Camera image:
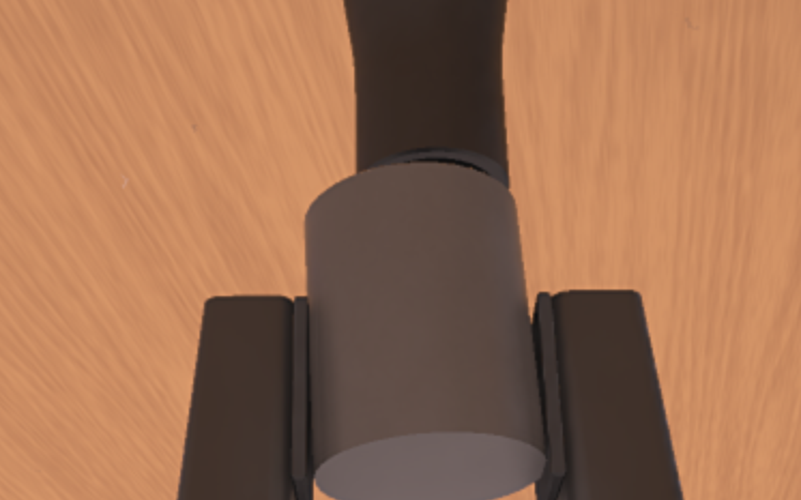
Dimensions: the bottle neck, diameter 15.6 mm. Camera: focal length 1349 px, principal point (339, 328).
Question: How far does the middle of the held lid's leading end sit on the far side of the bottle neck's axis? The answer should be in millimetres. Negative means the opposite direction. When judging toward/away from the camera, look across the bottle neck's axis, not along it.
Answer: -8.7

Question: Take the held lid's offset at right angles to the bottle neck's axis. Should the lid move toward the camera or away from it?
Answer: away

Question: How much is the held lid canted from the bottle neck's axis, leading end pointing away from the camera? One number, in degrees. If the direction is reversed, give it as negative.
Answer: 0

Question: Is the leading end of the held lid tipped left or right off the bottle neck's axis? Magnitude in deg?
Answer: 2 degrees left

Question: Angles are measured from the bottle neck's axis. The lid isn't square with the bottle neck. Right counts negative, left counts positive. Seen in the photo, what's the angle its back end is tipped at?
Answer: -2°

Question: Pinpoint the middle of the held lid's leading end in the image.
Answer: (410, 218)

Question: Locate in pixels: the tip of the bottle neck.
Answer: (432, 192)

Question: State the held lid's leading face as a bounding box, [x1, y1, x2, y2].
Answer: [304, 160, 516, 267]

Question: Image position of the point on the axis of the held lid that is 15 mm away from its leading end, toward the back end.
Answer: (421, 364)

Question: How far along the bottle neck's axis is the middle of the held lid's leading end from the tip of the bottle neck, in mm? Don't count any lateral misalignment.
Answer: 8.0 mm

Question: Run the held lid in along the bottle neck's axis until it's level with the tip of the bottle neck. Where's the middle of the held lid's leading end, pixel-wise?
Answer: (407, 145)
